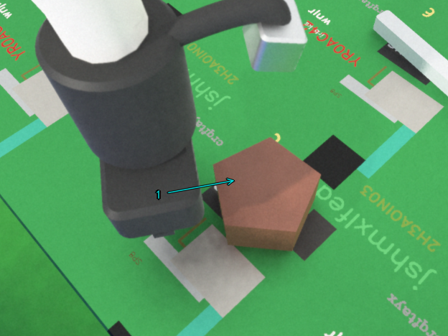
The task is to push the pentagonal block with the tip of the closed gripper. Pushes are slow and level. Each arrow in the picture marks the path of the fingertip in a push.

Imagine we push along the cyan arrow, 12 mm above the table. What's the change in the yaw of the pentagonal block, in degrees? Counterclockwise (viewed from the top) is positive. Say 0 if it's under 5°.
-8
